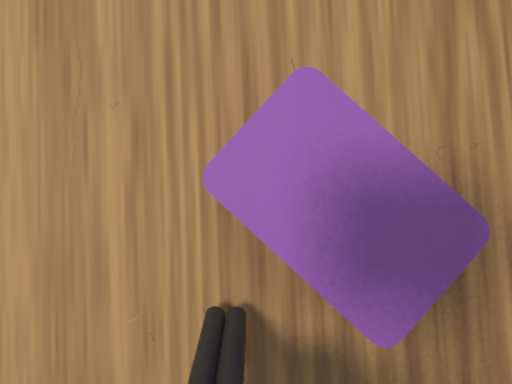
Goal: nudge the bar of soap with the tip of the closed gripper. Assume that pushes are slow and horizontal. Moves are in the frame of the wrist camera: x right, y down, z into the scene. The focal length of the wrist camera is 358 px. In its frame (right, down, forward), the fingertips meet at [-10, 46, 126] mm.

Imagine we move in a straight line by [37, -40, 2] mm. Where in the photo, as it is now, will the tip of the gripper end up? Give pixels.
[331, 207]

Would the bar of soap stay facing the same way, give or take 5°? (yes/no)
yes

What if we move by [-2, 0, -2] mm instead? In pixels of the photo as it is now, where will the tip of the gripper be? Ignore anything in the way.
[221, 324]
